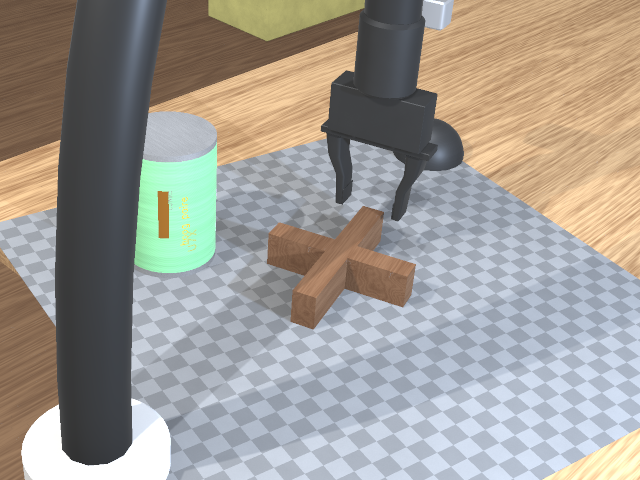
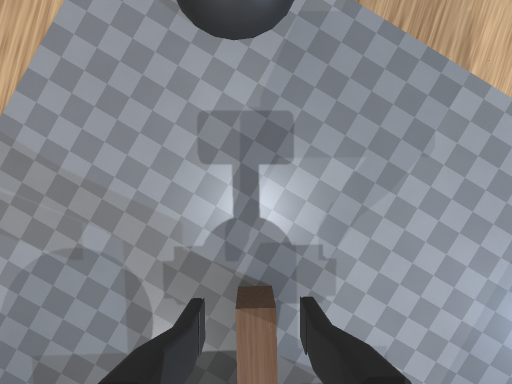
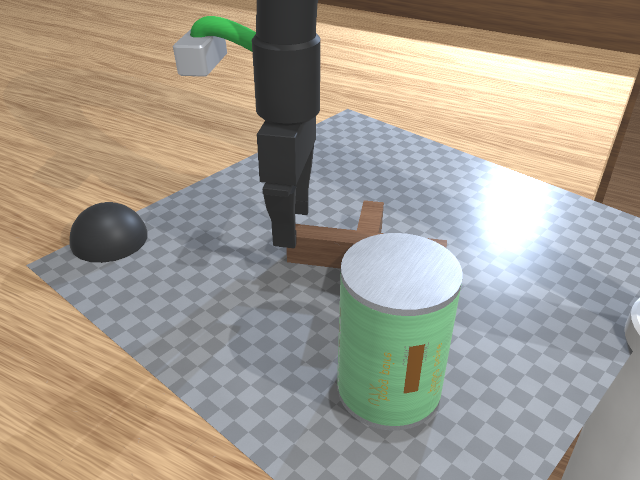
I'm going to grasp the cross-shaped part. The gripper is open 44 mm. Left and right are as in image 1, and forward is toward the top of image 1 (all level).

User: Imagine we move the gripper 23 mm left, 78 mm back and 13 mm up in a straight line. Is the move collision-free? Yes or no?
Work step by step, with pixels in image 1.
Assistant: Path of the gripper's tip: [370, 206] to [347, 243]
Height above the table: 33 mm to 46 mm
Nothing is in the way.
Answer: Yes
